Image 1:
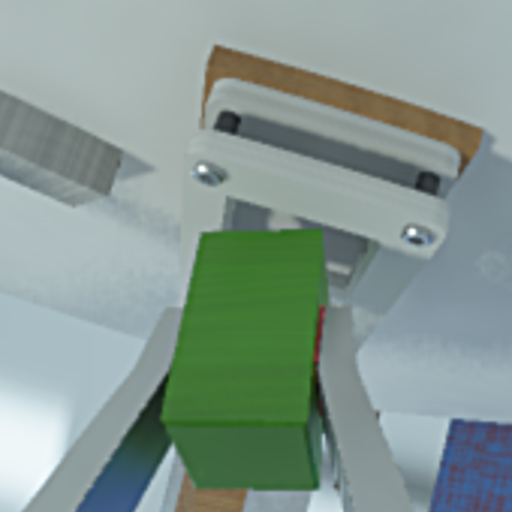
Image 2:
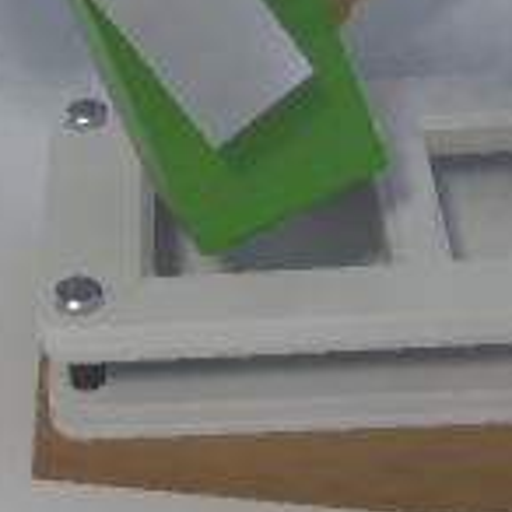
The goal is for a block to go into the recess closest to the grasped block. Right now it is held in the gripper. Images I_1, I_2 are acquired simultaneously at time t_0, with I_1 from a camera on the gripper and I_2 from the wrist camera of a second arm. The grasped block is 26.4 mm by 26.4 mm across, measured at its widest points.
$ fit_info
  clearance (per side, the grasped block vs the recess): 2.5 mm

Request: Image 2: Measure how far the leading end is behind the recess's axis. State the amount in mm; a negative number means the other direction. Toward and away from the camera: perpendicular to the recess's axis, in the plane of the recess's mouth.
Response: -4.2

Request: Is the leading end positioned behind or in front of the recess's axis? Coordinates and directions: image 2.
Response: in front

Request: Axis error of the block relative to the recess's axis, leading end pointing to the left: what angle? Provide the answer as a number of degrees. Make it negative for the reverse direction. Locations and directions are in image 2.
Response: -18.5

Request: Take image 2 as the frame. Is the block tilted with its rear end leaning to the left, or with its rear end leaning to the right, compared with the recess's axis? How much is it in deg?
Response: left, 18.5°

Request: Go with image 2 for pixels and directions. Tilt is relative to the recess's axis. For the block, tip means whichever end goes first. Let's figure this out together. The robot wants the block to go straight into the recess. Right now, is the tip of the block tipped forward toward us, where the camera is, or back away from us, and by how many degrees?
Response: Forward toward us, 5.4 degrees.

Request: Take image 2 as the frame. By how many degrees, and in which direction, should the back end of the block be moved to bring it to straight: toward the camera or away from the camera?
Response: 5.4°, toward the camera

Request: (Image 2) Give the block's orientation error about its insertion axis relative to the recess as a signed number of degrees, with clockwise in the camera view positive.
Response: -17.3°

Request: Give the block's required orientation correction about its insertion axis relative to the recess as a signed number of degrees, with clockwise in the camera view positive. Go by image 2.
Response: 17.3°
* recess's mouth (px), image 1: [292, 252]
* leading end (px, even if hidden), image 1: [269, 269]
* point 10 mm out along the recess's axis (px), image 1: [282, 291]
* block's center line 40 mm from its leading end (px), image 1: [249, 420]
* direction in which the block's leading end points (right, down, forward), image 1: [0.00, -0.81, 0.59]
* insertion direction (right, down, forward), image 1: [0.19, -0.92, 0.34]
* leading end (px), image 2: [264, 177]
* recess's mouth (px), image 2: [265, 194]
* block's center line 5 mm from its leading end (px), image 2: [251, 147]
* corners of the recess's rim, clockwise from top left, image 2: [151, 139], [367, 125], [394, 257], [152, 270]
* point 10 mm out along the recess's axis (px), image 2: [263, 134]
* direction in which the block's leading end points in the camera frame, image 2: [0.43, 0.80, 0.43]
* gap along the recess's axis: 5.8 mm
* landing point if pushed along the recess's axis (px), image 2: [265, 212]
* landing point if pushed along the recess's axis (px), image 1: [275, 246]

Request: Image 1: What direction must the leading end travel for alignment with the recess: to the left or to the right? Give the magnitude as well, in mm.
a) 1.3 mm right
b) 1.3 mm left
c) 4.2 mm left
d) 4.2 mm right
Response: d

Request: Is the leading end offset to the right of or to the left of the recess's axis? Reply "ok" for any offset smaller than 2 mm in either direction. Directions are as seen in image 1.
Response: left
